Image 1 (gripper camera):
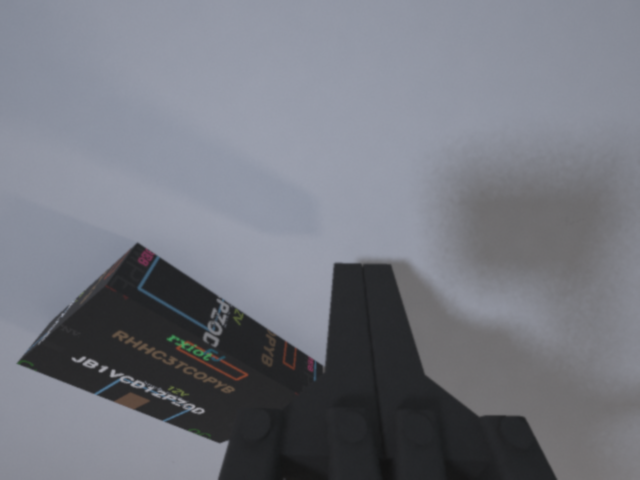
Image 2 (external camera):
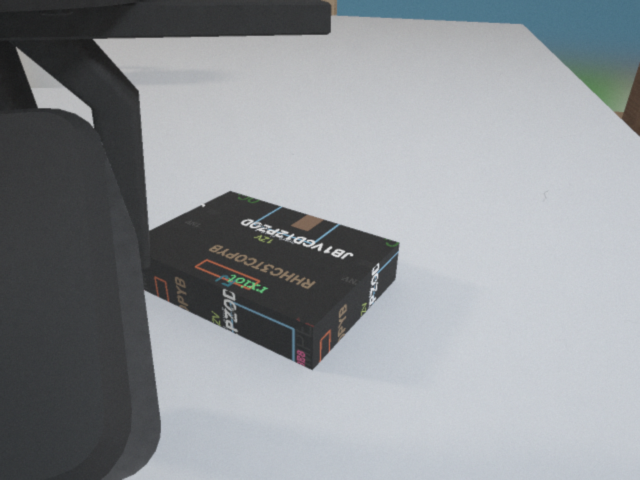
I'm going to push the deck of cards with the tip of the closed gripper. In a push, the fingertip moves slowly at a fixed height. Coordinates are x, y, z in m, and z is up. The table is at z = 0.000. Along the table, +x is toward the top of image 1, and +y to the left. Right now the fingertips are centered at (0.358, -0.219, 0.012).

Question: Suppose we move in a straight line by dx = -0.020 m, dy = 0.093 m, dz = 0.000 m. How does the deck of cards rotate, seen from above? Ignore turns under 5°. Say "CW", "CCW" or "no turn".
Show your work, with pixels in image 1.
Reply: The push goes from (360, 280) to (63, 319).
In image 1, it goes mostly left.
The center of mass is at (187, 364). Projected to the push's height, it's at (184, 373).
The push's line passes above the center of mass.
Pushing left, above the center of mass, turns it counterclockwise.
Answer: CCW

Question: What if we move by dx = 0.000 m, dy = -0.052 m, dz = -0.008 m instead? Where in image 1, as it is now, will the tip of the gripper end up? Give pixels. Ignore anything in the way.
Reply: (539, 262)

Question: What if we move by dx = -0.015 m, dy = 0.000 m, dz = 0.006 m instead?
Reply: (358, 331)

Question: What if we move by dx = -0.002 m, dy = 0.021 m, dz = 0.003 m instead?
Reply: (282, 291)

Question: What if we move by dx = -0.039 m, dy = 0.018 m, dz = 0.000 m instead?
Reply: (300, 356)

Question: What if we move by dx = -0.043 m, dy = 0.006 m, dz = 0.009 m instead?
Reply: (334, 388)
